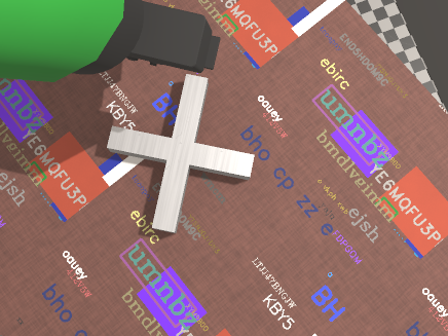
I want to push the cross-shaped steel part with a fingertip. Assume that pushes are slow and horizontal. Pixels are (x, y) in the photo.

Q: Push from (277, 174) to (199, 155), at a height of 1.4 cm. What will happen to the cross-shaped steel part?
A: It slides along with almost no turn.
